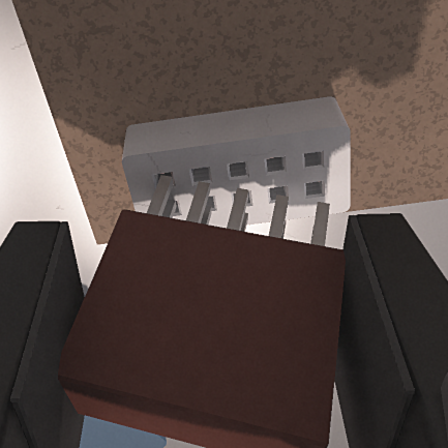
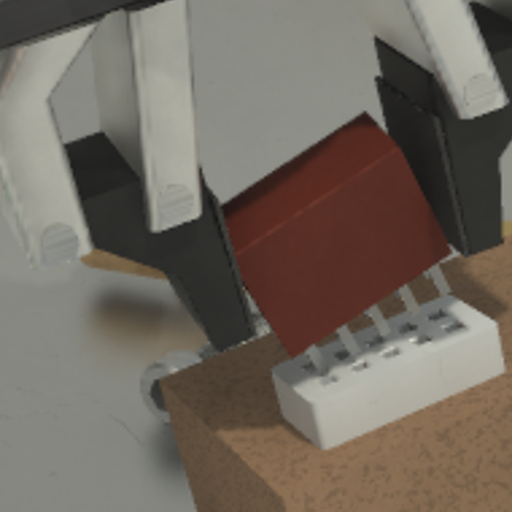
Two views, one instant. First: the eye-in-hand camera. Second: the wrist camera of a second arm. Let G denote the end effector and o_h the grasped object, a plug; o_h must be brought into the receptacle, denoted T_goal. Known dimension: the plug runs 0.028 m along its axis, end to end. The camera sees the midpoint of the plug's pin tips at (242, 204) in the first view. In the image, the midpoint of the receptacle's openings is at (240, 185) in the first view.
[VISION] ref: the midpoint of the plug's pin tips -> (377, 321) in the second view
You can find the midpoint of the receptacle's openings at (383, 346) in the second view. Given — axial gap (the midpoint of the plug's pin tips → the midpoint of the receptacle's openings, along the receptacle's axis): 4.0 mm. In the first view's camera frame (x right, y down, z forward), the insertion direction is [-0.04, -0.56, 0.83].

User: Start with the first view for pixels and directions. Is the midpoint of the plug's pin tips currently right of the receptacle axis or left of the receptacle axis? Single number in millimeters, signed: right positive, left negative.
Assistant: 0.0
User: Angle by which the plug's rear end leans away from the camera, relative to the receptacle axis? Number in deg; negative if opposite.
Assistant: 11.4
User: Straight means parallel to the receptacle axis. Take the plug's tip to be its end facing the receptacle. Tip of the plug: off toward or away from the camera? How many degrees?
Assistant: Toward, 11.4°
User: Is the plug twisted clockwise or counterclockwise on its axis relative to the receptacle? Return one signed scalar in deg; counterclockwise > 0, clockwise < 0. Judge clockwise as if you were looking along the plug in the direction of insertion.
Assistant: -7.0
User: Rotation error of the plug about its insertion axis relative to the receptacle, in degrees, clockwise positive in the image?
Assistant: +7.0
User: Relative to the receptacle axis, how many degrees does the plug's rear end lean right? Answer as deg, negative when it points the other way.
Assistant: -18.0
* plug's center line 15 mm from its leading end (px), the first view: (216, 308)
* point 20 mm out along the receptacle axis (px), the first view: (256, 301)
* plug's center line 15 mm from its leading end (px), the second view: (336, 249)
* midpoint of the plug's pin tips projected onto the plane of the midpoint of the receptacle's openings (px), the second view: (382, 346)
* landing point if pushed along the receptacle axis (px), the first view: (240, 185)
